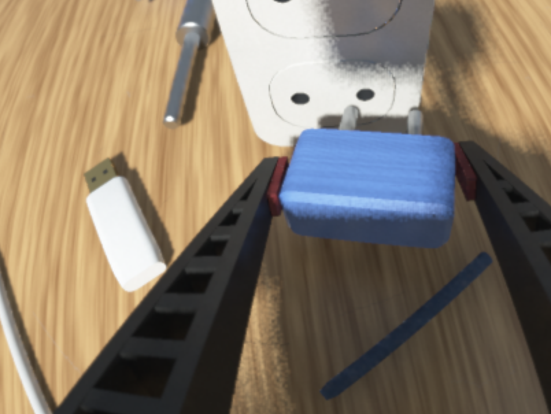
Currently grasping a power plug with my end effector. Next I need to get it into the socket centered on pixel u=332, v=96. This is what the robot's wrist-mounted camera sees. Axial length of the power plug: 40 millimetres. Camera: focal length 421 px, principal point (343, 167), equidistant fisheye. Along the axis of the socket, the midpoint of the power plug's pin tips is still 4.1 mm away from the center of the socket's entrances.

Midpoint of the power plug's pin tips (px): (383, 112)
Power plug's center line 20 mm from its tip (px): (375, 163)
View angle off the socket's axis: 49 degrees
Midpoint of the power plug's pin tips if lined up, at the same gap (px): (333, 107)
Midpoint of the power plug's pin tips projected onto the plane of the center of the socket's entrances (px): (382, 101)
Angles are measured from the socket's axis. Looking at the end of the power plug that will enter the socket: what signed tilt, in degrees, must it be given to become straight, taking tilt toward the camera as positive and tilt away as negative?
10°
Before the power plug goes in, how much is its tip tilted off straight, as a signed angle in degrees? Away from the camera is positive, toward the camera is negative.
+10°
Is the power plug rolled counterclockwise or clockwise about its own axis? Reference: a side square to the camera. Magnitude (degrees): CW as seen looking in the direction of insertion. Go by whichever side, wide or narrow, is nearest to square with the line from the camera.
8 degrees counterclockwise
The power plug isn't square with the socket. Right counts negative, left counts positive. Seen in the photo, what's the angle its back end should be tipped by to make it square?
-12°
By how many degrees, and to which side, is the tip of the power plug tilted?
12° to the right
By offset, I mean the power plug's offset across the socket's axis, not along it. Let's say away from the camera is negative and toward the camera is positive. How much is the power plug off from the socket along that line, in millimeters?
-4 mm
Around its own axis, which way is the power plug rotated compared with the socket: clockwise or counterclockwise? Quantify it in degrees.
3 degrees counterclockwise
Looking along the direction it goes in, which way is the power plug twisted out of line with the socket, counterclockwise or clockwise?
It's twisted 3° counterclockwise out of line.
